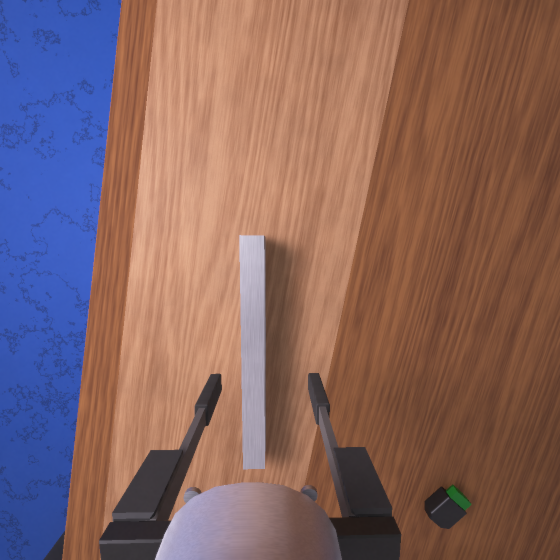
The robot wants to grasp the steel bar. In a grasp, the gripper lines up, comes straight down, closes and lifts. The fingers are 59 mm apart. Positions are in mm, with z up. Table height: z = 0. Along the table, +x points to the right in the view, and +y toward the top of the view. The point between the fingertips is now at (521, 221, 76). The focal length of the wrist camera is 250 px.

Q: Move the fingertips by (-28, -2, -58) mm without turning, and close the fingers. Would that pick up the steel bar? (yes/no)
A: yes
